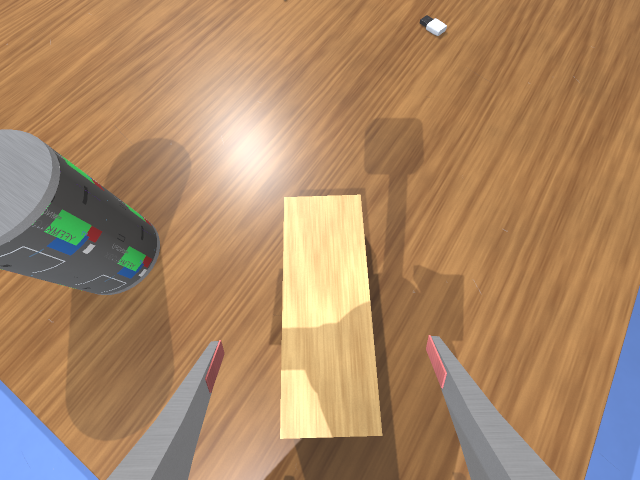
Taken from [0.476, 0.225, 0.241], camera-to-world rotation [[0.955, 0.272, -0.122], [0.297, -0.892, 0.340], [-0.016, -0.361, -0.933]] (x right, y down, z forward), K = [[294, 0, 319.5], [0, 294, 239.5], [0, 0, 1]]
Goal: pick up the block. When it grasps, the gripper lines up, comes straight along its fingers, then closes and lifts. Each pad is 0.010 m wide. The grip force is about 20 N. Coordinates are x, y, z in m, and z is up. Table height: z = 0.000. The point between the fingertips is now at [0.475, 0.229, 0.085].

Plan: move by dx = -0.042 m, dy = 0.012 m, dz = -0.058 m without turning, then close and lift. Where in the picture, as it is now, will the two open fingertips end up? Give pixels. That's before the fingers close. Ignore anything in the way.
[202, 313] and [345, 309]

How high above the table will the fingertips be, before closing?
0.027 m

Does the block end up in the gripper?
No
